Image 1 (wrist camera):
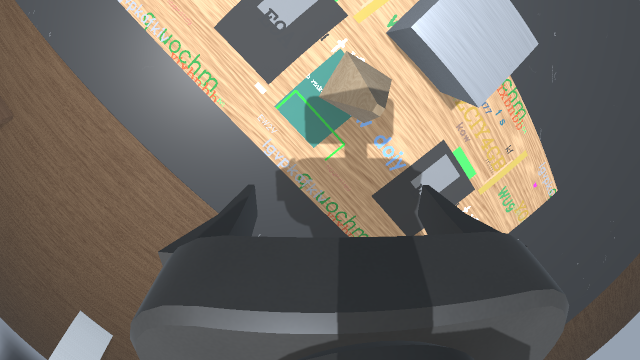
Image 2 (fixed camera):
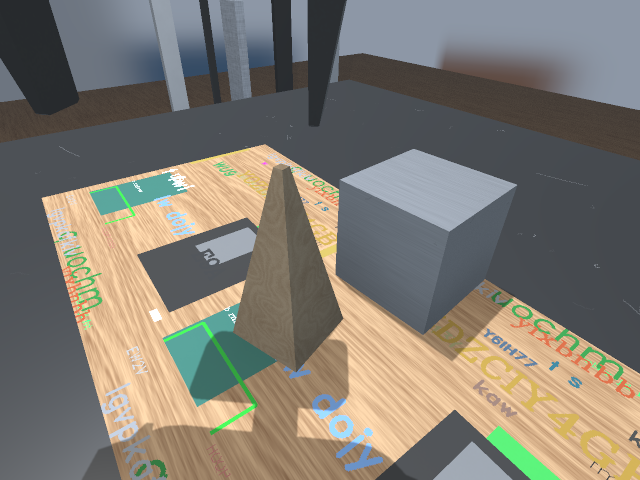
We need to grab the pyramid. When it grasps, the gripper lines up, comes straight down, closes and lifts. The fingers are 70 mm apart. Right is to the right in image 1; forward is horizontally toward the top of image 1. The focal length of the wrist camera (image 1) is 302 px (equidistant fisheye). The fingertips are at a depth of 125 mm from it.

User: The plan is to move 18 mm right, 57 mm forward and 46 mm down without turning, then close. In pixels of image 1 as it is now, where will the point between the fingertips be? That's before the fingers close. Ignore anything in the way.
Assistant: (370, 57)

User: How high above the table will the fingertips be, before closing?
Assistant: 72 mm

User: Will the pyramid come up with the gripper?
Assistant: No.

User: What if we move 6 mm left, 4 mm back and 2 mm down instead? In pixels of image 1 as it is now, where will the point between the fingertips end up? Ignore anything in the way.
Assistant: (326, 206)

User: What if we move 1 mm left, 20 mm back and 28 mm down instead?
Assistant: (333, 208)

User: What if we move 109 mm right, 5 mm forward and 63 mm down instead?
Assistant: (491, 147)

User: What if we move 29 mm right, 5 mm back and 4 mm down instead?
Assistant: (402, 206)
